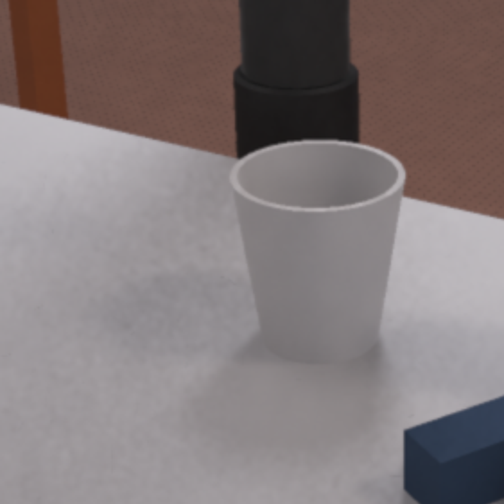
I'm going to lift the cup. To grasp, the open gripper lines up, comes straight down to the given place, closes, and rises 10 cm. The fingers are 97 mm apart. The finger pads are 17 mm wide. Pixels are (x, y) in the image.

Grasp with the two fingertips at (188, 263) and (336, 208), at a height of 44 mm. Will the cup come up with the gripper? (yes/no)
no
